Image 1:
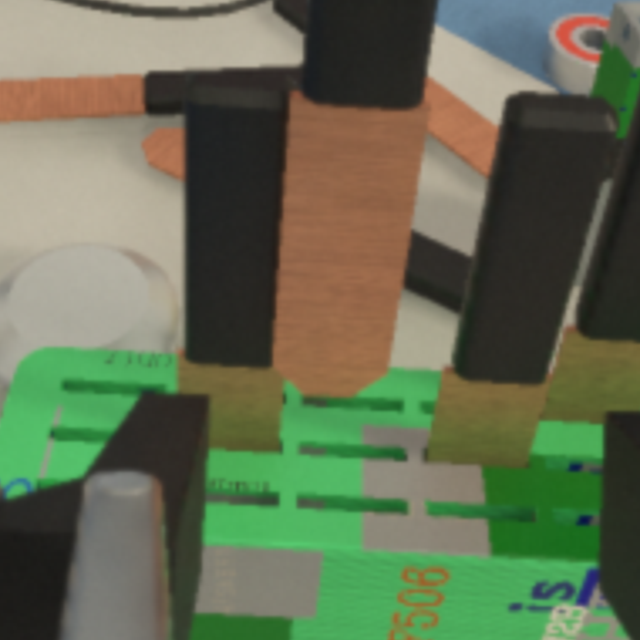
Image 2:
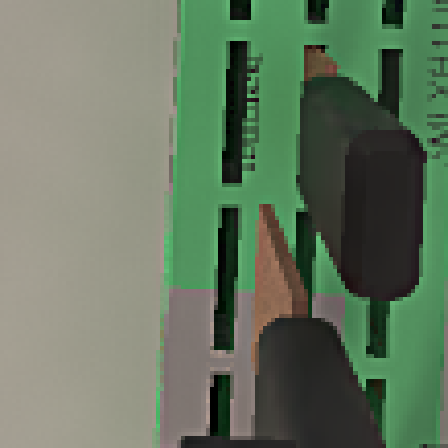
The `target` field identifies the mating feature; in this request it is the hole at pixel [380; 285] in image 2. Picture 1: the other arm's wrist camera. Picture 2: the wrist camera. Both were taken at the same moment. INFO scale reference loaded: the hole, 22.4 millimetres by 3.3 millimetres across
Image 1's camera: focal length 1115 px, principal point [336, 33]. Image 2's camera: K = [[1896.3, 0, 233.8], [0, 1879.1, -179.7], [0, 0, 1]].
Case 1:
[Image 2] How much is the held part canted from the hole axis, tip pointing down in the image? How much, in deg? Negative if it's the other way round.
0
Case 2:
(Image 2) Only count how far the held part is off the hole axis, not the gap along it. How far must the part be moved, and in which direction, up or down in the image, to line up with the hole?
8 mm down
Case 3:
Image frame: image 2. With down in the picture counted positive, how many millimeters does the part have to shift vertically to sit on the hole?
8 mm
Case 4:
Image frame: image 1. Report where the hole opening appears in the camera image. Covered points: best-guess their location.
[352, 402]
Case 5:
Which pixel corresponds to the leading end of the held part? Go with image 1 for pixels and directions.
[327, 394]
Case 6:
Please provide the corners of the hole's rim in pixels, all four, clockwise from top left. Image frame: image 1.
[301, 393], [404, 399], [404, 412], [300, 405]
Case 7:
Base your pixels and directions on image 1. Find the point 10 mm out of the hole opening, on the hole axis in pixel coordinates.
[357, 372]
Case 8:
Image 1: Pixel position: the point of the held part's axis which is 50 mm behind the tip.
[349, 194]
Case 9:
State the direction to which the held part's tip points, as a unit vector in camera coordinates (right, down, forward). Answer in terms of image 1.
[-0.08, 0.82, 0.57]
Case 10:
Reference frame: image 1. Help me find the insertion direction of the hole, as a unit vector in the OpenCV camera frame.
[-0.08, 0.82, 0.57]
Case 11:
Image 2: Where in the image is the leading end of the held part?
[258, 269]
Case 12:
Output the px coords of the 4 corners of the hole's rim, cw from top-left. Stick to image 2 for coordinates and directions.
[373, 212], [394, 213], [387, 357], [366, 357]
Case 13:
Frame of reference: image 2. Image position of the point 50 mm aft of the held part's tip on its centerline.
[282, 355]
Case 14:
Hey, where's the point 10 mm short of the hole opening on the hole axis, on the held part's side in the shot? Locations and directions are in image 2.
[388, 298]
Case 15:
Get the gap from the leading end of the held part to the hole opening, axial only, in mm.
30 mm
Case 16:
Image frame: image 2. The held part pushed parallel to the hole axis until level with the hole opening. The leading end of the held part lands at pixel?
[247, 232]
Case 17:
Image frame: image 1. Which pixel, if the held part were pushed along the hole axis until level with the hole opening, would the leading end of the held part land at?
[316, 488]
